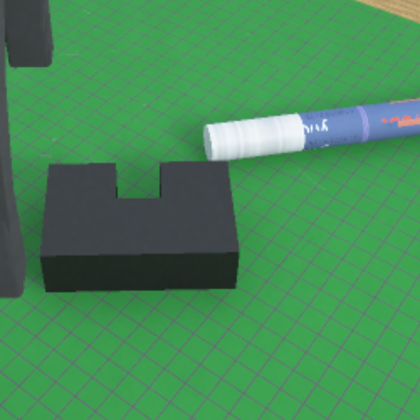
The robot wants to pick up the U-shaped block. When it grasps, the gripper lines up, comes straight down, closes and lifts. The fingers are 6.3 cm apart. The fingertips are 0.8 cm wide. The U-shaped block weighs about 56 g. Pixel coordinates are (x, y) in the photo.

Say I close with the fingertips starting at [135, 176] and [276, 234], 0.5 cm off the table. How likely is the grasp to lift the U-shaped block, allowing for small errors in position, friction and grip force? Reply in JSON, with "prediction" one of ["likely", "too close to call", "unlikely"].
{"prediction": "too close to call"}
